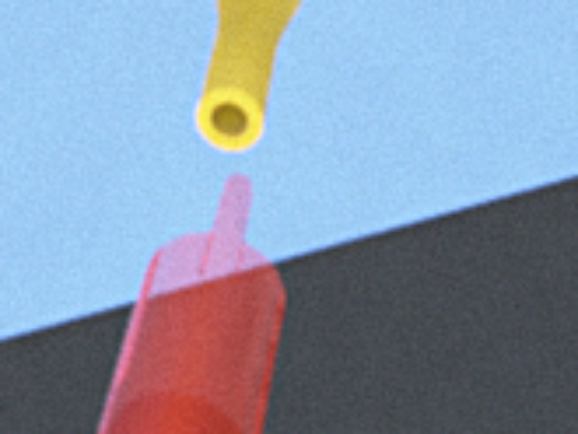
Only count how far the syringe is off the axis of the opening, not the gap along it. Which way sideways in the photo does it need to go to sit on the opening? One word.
left
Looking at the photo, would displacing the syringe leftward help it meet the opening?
Yes
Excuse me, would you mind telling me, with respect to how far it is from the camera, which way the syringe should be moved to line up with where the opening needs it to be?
Farther from the camera
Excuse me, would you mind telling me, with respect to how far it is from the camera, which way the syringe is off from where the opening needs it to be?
Too near the camera
